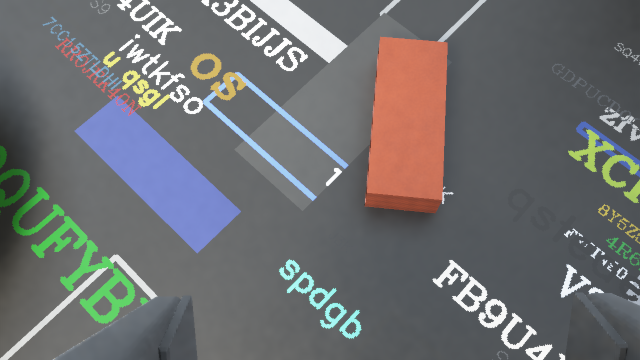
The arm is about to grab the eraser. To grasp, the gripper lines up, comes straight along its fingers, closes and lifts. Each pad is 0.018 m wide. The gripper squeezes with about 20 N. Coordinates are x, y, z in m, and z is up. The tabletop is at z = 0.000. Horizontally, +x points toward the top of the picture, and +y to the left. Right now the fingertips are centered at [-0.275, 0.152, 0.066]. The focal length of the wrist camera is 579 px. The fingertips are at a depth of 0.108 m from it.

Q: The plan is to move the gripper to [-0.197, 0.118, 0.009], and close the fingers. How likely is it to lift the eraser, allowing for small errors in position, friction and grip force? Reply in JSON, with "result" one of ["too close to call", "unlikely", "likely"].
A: {"result": "likely"}

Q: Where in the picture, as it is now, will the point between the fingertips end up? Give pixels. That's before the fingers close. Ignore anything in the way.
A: [460, 110]
